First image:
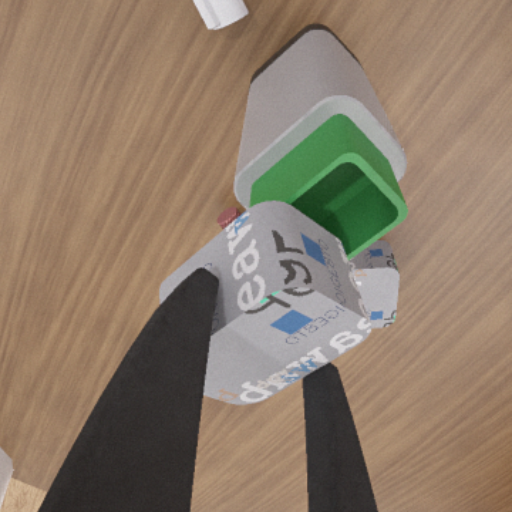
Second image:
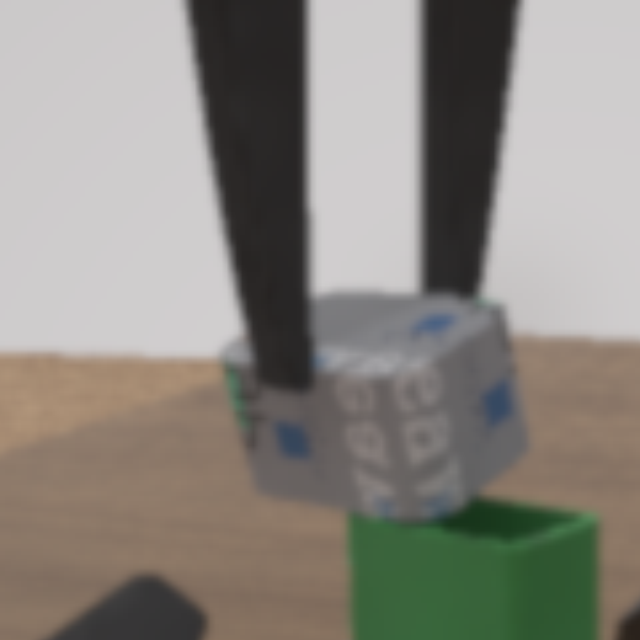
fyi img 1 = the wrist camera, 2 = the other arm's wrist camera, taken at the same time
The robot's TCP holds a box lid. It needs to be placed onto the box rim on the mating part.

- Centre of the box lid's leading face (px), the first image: (250, 271)
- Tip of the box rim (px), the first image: (326, 225)
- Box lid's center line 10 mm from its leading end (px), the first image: (258, 312)
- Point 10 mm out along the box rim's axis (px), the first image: (331, 256)
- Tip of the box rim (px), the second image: (472, 515)
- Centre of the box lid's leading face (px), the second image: (390, 466)
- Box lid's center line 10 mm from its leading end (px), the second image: (374, 397)
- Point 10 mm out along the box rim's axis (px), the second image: (471, 436)
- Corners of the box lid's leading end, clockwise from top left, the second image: (237, 492), (353, 414), (547, 441), (433, 528)
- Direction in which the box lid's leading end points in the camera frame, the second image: [0.16, 0.86, 0.49]
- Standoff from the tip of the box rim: 3 mm
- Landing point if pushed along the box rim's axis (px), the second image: (391, 491)
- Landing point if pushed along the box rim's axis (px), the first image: (251, 260)
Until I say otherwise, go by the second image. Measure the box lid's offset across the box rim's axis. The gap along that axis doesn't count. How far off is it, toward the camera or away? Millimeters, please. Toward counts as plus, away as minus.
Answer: -14 mm
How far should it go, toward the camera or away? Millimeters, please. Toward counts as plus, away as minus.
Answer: +14 mm
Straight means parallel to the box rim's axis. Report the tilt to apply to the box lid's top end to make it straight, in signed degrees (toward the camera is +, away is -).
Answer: -12°
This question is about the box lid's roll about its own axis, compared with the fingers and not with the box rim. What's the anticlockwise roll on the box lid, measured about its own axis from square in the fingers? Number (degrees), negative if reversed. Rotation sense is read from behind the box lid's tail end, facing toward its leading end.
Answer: 0
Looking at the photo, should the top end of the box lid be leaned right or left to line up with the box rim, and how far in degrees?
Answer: Right, 10°
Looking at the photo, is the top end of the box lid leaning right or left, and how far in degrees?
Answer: Left, 10°
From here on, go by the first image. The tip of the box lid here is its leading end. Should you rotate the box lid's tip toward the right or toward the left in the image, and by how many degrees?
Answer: Toward the right, 10°
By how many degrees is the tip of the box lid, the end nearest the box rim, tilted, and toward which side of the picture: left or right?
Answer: 10° to the left
